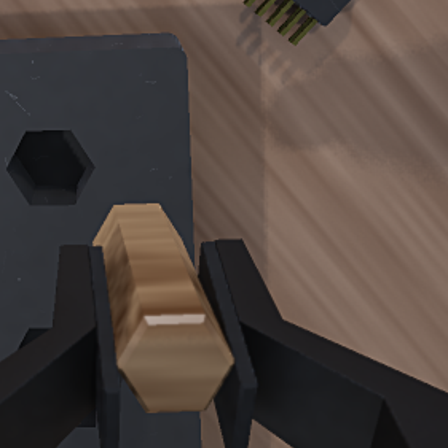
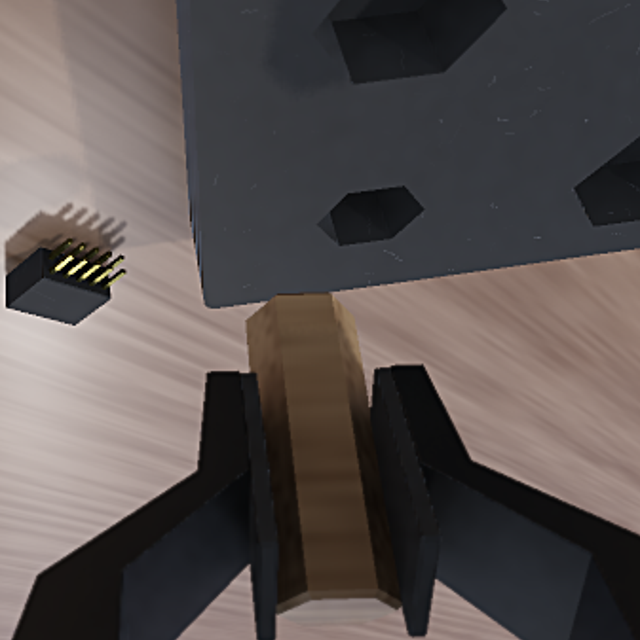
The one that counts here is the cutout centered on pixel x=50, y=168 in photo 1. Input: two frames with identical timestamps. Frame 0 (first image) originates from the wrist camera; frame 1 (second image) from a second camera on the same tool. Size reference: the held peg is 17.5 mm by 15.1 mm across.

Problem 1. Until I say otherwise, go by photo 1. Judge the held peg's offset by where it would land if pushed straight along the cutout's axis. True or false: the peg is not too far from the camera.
False

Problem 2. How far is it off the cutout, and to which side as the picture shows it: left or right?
19 mm to the right

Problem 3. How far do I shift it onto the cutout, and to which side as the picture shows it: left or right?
19 mm to the left

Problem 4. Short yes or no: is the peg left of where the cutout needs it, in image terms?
No

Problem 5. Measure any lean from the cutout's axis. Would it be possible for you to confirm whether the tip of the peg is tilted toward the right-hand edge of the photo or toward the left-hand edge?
It is tilted toward the left-hand edge.

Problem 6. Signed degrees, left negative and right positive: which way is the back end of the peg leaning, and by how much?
+6°

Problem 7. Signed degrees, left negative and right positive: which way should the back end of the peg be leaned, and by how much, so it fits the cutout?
-6°
